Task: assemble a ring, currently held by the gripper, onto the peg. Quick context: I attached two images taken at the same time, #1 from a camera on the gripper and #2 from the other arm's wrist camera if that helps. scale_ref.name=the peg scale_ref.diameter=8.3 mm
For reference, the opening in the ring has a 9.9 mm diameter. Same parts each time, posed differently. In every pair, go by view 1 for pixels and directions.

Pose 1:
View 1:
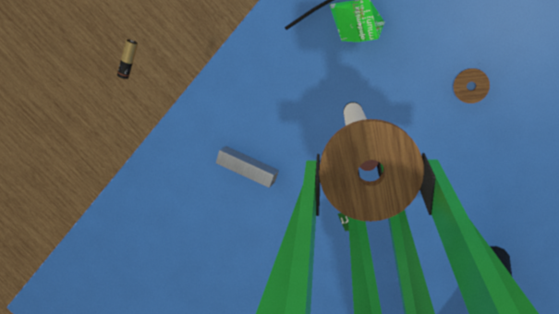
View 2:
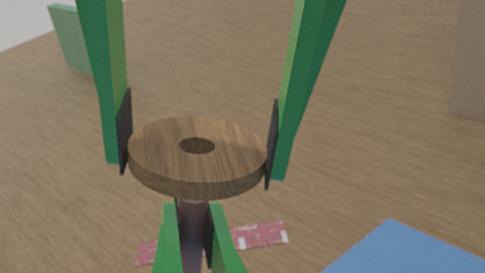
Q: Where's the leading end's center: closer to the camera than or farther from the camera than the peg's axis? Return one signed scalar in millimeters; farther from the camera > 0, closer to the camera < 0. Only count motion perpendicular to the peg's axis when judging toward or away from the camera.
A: 0.0
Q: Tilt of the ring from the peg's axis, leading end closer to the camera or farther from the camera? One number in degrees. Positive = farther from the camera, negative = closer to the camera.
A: 0
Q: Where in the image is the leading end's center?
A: (370, 168)

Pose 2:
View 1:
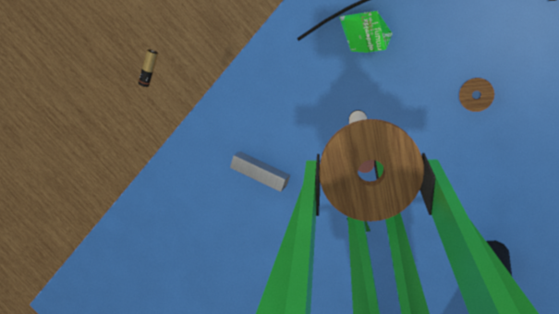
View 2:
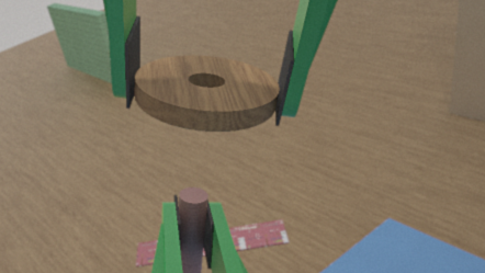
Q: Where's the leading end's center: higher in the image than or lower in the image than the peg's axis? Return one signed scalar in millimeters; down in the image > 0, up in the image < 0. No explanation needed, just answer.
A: -5.4
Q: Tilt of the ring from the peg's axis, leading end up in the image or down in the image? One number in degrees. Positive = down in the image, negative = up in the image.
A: -1
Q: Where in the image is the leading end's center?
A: (370, 168)

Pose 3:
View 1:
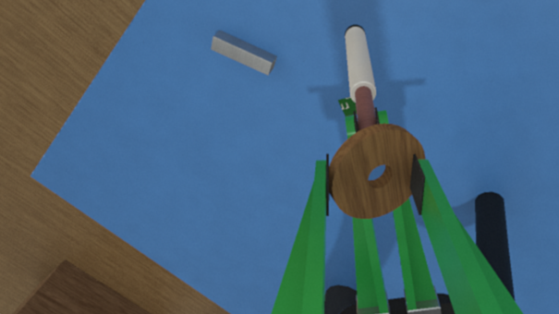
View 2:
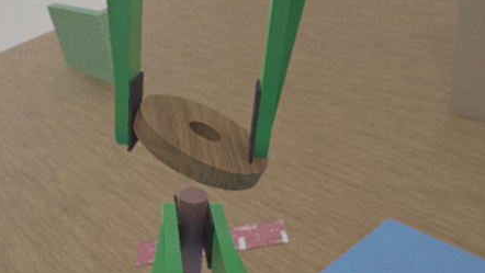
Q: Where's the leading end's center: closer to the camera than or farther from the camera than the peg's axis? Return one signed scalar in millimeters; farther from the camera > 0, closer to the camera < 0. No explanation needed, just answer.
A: -0.6
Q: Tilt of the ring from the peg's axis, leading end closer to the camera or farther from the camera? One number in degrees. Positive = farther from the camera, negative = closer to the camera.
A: 1
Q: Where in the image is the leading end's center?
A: (373, 169)
